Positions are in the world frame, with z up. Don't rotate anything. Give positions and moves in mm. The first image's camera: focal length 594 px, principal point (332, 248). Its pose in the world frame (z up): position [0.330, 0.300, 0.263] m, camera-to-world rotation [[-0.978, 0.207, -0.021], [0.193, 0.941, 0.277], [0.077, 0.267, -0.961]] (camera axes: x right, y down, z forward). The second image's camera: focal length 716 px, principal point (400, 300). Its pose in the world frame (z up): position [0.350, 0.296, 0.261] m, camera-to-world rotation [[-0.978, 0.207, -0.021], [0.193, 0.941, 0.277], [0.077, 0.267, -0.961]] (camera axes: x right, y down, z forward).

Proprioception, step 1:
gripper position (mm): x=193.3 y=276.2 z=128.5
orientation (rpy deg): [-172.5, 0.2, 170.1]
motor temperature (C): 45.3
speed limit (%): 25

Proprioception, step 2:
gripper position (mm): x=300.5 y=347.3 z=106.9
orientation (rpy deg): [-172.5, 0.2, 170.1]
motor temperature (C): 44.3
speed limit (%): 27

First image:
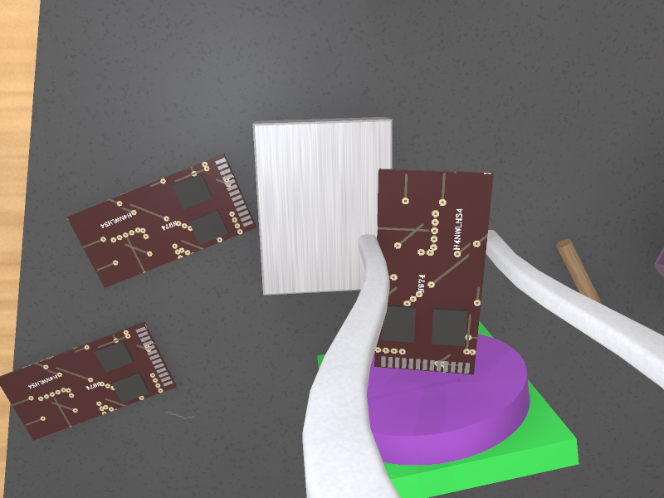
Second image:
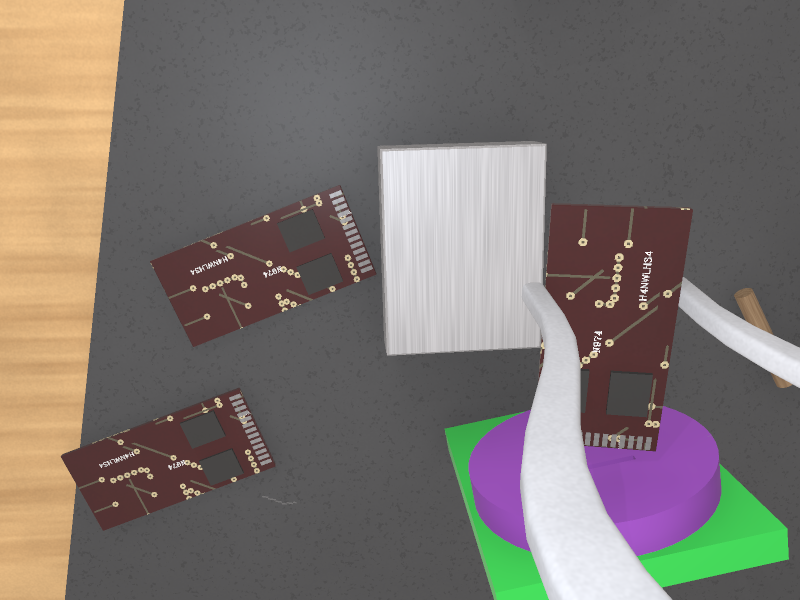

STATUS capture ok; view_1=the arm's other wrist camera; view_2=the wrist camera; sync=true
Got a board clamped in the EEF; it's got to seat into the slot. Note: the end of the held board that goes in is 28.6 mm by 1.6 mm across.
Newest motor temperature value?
44.3 C

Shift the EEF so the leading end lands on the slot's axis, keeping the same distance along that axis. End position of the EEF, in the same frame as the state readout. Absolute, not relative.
x=304.6 y=347.3 z=104.4

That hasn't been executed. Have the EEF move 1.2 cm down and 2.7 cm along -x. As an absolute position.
x=273.5 y=347.3 z=94.9
